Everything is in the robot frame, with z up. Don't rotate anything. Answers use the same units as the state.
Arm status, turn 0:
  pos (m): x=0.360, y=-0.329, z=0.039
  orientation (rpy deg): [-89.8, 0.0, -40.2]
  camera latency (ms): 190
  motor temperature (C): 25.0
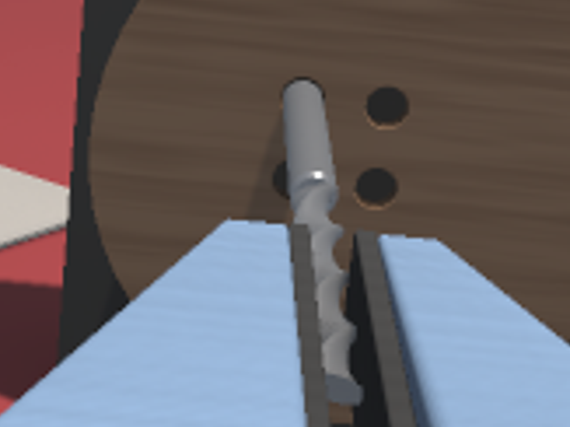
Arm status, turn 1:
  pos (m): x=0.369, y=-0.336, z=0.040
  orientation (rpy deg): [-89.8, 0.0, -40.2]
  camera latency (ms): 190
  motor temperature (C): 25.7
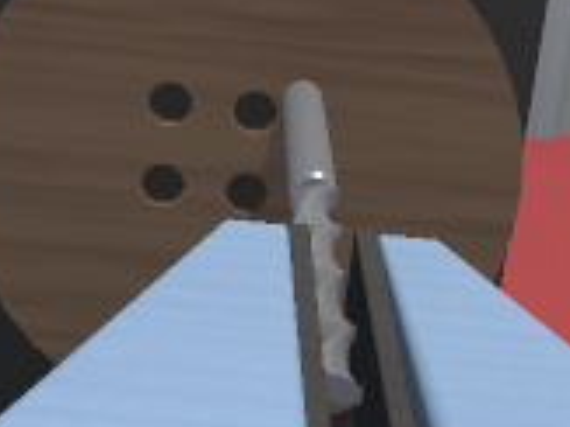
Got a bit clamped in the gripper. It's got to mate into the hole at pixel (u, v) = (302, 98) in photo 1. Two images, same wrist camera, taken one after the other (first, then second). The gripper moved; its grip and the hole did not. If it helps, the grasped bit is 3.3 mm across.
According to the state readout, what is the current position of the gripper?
x=0.369, y=-0.336, z=0.040
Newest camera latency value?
190 ms
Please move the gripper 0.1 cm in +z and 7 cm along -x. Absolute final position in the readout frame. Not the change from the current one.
x=0.299, y=-0.336, z=0.041
